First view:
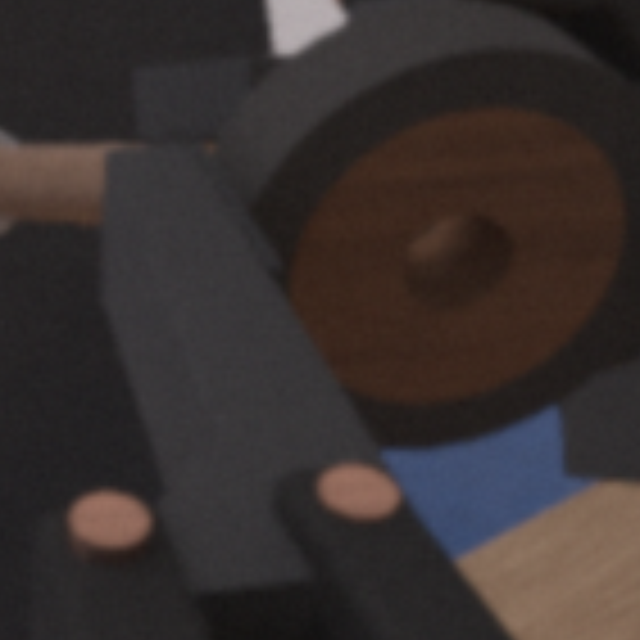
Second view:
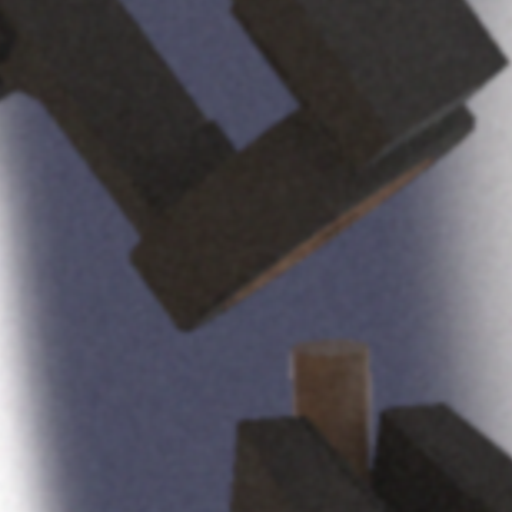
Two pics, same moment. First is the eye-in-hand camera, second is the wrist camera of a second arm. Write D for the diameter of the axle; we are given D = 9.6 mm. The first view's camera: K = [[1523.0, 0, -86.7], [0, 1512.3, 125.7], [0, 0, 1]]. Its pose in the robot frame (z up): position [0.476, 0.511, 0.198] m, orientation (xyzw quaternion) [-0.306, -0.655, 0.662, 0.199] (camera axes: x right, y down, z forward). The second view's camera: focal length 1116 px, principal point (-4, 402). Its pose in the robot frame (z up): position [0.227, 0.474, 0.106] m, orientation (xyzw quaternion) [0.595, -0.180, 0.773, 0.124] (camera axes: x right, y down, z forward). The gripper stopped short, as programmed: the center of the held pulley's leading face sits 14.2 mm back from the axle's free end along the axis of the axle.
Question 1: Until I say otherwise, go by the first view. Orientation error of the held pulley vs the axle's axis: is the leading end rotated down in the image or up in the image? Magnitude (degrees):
28 degrees up
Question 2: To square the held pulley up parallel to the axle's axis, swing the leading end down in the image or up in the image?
Down
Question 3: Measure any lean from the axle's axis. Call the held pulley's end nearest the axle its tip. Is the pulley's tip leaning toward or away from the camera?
It's leaning away from the camera.
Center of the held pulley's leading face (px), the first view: (403, 199)
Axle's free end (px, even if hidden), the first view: (288, 188)
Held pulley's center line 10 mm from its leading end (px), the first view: (449, 252)
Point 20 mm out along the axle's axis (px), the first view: (443, 191)
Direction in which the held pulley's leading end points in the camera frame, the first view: [-0.12, -0.44, 0.89]
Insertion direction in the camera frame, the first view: [-0.50, 0.02, 0.87]
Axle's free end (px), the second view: (330, 347)
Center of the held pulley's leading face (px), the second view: (325, 236)
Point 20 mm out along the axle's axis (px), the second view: (327, 187)
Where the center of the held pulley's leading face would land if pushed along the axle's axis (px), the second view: (326, 349)
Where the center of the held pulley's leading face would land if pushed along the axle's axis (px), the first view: (297, 196)
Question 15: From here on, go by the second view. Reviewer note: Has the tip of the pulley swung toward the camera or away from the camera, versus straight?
The tip has swung 10° toward the camera.
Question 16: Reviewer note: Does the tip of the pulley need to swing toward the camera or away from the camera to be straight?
The tip needs to swing 10° away from the camera.
